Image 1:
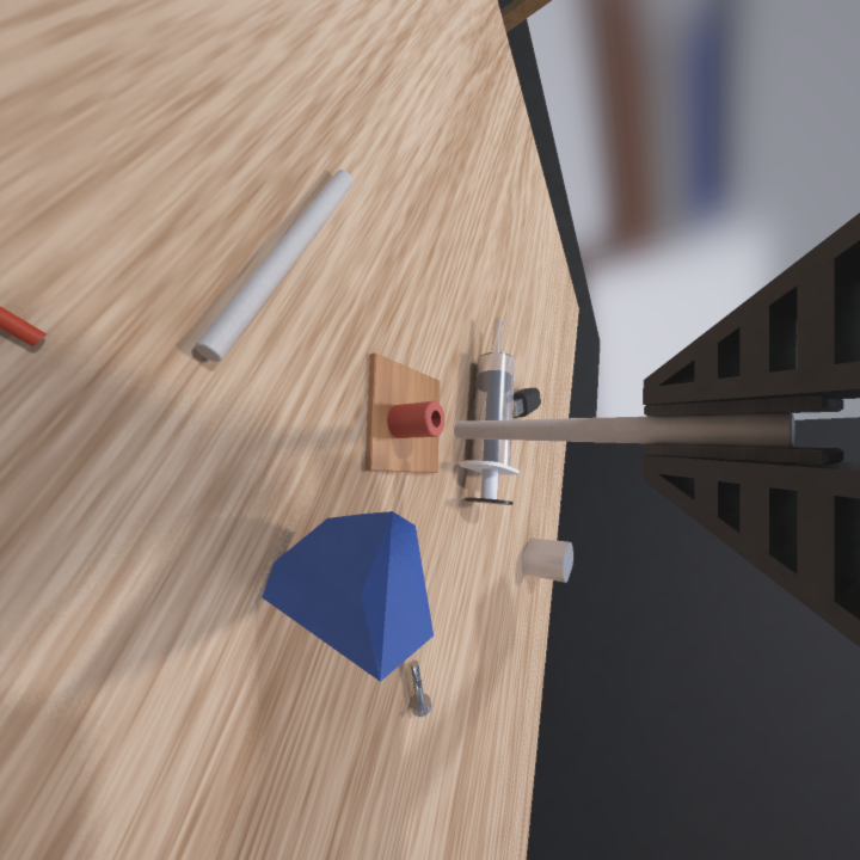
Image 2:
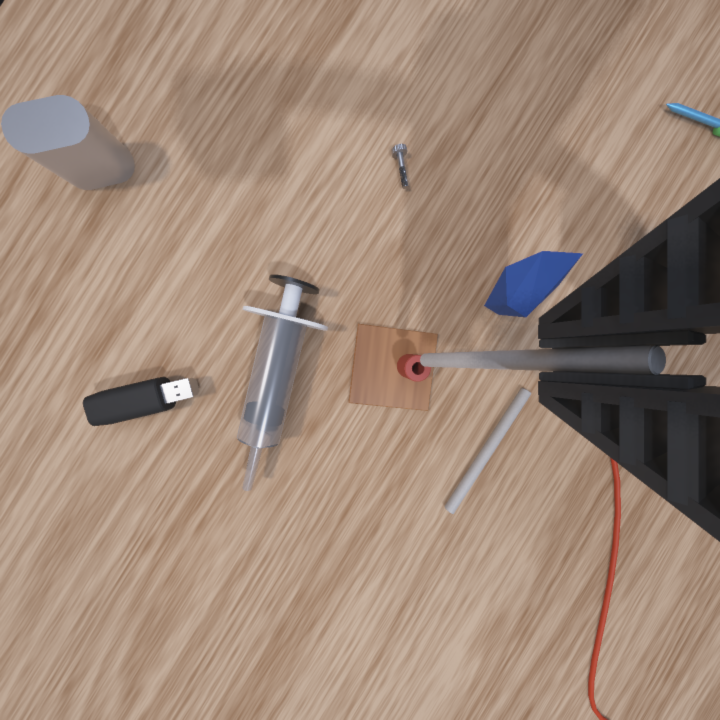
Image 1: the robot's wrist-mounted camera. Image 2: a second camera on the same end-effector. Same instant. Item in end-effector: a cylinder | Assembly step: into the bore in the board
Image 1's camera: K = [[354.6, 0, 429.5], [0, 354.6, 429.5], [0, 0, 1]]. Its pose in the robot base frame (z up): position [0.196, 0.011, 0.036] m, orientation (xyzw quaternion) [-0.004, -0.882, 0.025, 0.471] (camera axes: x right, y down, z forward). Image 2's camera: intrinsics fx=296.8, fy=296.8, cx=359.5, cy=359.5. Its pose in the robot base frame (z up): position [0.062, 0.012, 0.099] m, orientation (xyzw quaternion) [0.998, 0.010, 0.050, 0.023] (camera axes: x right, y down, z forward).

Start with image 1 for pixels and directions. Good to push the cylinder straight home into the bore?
No. Swing the cylinder's back end 16 deg further from the camera, pivoting on its tip. Shift the cylinder 4.0 mm toward the top of the picture and 0.6 mm further from the camera. Then guide it straight in.
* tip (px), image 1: (459,430)
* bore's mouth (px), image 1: (436,418)
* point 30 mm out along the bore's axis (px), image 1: (528,411)
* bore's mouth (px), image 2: (418,368)
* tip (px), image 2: (425,359)
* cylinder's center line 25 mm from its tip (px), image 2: (470,359)
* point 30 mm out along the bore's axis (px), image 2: (444,375)
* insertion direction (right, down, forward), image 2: [-0.10, -0.05, 0.99]
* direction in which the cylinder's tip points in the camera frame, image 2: [-0.37, 0.00, 0.93]
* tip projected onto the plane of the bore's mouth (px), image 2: (419,359)
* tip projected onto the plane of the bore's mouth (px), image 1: (436,431)
